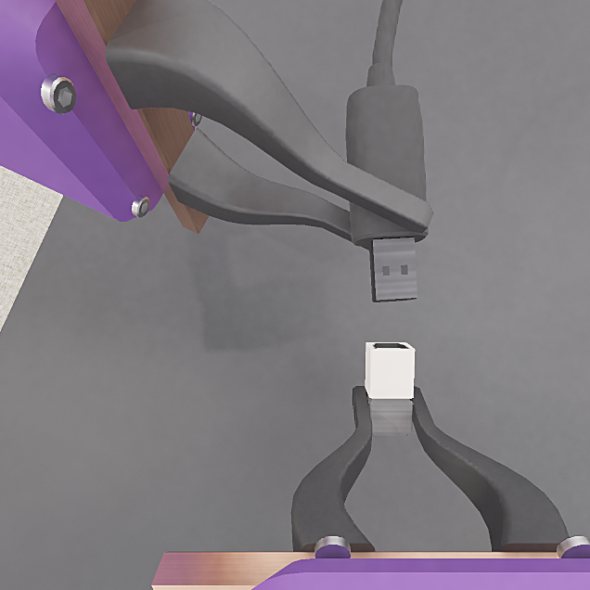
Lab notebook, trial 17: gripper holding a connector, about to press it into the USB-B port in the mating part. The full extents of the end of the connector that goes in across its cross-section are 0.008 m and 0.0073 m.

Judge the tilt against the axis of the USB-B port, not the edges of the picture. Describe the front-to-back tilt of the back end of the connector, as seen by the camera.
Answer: Leaning away from the camera
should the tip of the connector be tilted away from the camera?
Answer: yes
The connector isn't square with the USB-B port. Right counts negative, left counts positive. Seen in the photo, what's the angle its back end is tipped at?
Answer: 4.5°
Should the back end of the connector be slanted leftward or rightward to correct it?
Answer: It should be slanted rightward.
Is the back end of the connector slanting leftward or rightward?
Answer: It slants leftward.
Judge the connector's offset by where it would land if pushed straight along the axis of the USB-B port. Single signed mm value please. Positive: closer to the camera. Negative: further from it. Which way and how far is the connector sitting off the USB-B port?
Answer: 25.6
